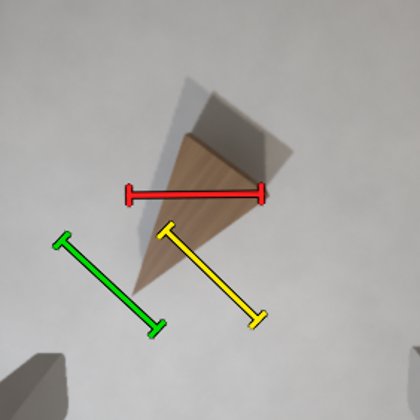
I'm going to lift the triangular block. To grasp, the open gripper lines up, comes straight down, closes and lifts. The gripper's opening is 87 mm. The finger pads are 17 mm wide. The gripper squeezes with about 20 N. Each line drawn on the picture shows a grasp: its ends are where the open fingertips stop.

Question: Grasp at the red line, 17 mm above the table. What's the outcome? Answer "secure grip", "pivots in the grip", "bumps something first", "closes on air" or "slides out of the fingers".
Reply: bumps something first
